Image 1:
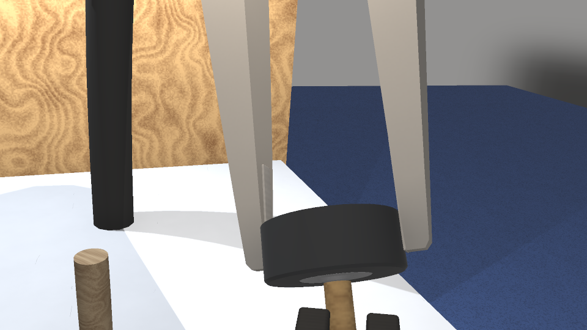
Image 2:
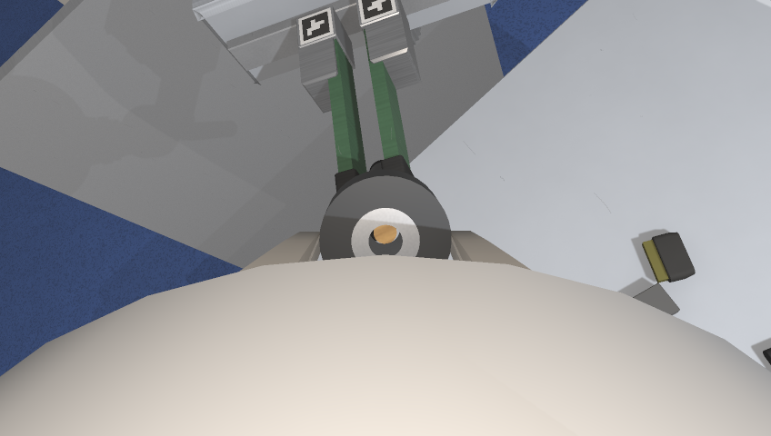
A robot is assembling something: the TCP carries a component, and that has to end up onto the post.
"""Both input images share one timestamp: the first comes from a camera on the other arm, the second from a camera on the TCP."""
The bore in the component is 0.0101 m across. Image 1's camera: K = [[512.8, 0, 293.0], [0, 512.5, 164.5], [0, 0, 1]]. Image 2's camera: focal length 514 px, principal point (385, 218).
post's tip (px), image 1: (337, 282)
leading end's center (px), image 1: (335, 277)
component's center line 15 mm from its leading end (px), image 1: (329, 224)
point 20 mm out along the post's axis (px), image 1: (330, 211)
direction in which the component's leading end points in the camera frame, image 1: [0.09, 0.94, -0.32]
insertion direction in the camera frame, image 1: [0.08, 0.94, -0.33]
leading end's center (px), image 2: (384, 228)
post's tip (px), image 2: (385, 232)
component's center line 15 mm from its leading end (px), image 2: (385, 240)
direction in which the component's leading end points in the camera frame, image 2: [-0.02, -0.22, 0.98]
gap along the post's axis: 0.11 cm
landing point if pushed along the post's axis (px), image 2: (384, 227)
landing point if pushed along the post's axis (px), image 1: (336, 281)
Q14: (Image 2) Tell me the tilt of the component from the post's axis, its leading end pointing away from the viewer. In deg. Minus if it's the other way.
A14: 1
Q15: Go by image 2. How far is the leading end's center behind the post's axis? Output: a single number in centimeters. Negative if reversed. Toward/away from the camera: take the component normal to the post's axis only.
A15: -0.16
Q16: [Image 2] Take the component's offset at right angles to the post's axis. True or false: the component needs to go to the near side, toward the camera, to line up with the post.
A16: False
